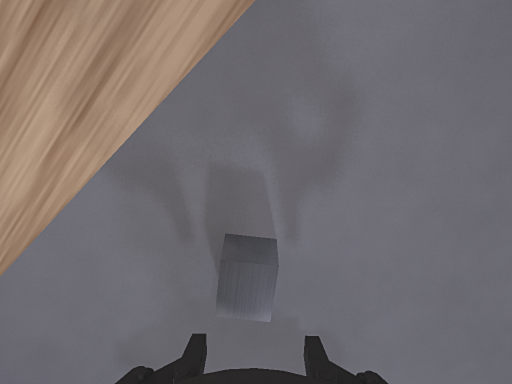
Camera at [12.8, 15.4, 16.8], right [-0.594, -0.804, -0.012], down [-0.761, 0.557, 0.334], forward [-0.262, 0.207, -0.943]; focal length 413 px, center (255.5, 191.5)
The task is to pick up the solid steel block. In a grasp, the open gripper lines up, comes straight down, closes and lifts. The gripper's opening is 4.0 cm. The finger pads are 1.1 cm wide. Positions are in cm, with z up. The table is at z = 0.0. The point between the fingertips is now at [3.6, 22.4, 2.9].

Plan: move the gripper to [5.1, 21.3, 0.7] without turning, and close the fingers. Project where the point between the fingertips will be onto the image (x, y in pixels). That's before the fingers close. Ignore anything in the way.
[255, 276]

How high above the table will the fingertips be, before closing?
0.7 cm

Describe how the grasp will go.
It's held firmly, and lifts cleanly.

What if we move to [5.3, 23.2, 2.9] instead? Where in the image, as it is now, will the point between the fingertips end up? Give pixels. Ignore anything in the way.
[214, 326]

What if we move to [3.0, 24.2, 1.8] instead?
[230, 356]

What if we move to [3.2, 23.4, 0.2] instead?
[244, 321]

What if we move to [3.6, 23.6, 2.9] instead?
[232, 359]

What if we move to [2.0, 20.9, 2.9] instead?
[307, 353]
